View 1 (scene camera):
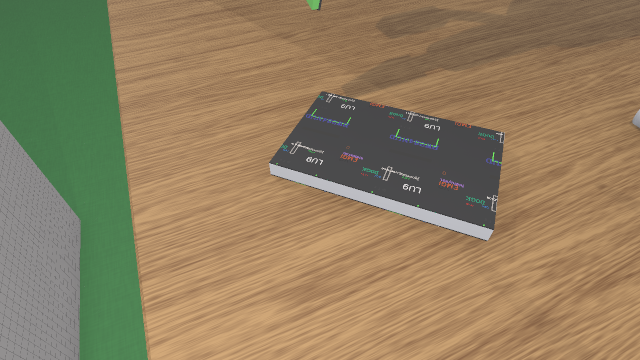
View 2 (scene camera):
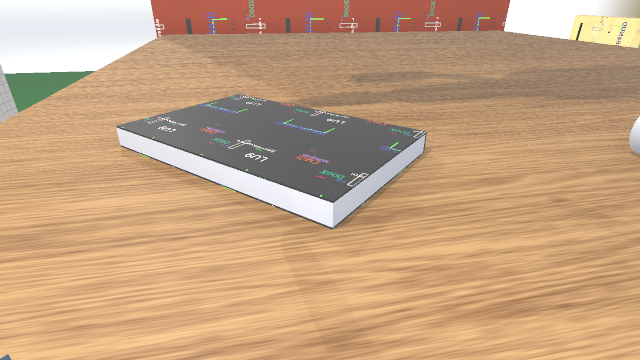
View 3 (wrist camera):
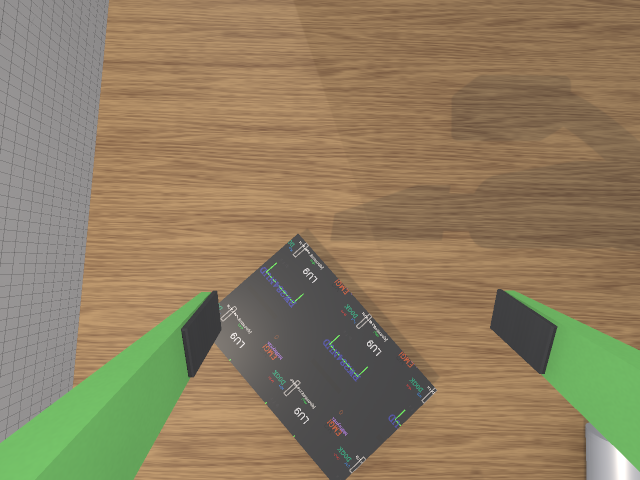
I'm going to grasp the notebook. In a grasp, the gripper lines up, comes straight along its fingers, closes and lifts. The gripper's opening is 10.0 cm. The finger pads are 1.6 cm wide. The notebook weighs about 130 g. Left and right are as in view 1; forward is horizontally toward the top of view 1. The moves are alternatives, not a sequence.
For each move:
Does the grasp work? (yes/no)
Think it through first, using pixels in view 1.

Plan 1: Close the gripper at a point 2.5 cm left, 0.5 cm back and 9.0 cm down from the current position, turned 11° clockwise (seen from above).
Open fingertips: (279, 124) and (402, 103)
Their height above the table: 0.9 cm
Way in: clear.
The fingers overlap it by 0.7 cm from their tips.
They meet a corner or a slope.
That's too steep for friction to hold.
Answer: no

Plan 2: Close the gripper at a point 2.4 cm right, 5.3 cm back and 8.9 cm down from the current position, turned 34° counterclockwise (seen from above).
Open fingertips: (388, 203) and (440, 116)
Their height above the table: 1.0 cm
Way in: clear.
The fingers overlap it by 0.5 cm from their tips.
Width at the pads: 9.3 cm
Once gripped, the pads press on it about 15° from head-on.
Weight: about 130 g
Center of mass: (390, 153)
The pads can hold that.
Answer: yes

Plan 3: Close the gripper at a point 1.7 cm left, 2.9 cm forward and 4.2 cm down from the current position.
Open fingertips: (291, 47) and (409, 20)
Their height above the table: 5.7 cm
Way in: clear.
Between the pads: nothing. They close 12.4 cm to the side of it.
Answer: no
